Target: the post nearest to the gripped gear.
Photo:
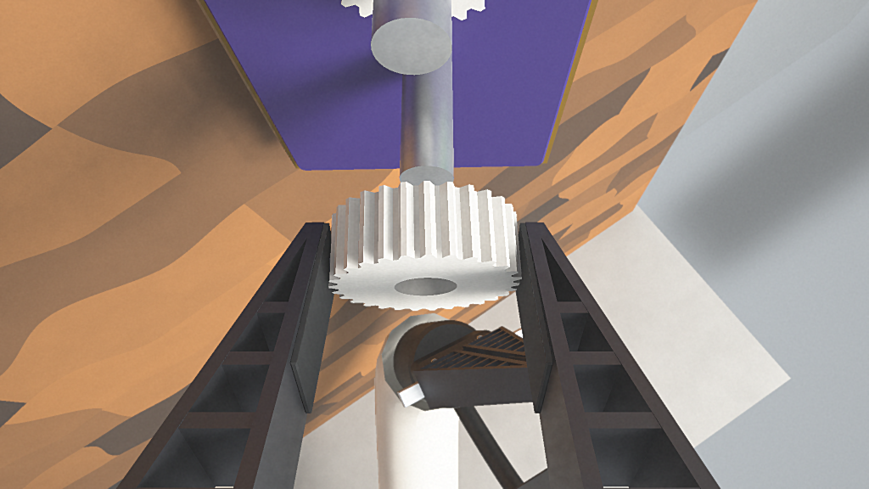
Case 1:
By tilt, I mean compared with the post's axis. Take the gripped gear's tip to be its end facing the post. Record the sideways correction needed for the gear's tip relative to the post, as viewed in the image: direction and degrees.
Right, 2°

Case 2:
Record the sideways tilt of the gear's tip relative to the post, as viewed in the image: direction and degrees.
Left, 2°

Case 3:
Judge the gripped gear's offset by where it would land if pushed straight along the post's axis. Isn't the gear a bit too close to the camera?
Yes

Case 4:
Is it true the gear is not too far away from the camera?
Yes
